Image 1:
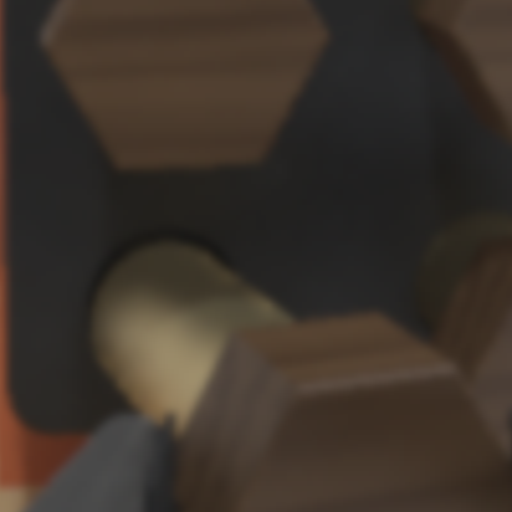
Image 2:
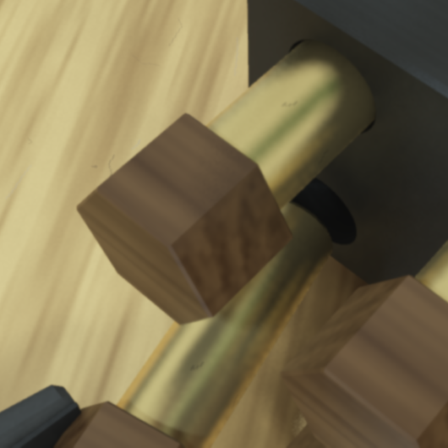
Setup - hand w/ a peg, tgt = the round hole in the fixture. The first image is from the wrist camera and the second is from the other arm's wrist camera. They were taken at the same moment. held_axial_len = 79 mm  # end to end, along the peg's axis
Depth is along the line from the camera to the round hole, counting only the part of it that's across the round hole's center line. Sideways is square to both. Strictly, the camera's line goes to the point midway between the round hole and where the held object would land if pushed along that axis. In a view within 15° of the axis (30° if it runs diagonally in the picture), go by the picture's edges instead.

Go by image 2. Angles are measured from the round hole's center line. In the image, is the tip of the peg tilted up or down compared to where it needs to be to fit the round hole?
up
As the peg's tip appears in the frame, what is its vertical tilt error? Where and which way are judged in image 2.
Tip tilted up
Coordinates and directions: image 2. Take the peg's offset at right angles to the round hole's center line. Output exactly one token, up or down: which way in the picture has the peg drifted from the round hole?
up
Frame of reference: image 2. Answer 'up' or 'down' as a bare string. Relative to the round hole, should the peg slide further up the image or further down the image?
down
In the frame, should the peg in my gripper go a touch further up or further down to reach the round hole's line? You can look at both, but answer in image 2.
down
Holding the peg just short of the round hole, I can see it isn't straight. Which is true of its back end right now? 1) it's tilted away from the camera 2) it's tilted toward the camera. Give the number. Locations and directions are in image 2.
2
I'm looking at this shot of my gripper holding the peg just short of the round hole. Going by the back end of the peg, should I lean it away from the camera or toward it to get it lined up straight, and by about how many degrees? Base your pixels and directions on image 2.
Away from the camera, 4°
